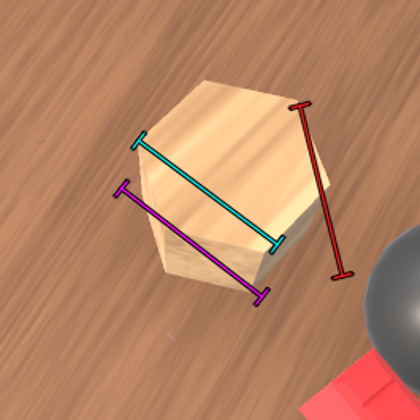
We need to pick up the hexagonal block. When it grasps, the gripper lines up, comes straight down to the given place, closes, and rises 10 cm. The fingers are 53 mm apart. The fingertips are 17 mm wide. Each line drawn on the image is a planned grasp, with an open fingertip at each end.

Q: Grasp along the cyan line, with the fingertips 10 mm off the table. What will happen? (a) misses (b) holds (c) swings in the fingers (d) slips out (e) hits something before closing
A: e
